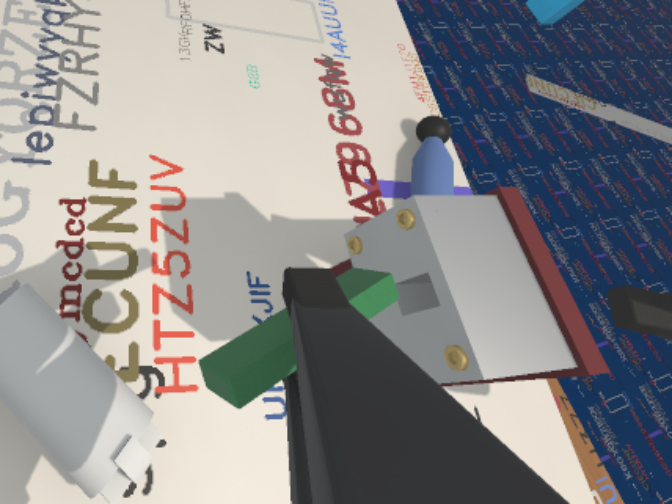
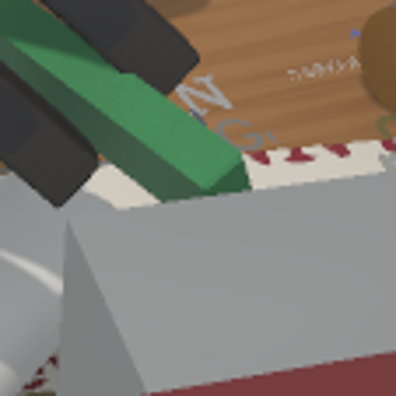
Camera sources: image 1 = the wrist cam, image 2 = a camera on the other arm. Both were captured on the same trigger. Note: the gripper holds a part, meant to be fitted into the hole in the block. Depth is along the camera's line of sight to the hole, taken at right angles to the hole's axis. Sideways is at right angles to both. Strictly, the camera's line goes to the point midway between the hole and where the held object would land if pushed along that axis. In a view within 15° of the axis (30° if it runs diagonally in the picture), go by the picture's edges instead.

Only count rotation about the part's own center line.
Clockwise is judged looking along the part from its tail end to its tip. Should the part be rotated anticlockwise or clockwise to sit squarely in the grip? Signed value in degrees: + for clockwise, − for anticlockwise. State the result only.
22
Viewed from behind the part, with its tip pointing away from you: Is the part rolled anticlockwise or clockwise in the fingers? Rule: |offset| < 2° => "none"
anticlockwise
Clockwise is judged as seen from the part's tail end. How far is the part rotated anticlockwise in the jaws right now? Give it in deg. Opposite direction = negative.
22
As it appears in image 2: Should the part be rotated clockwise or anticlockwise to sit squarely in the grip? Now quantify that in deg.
anticlockwise, 22°
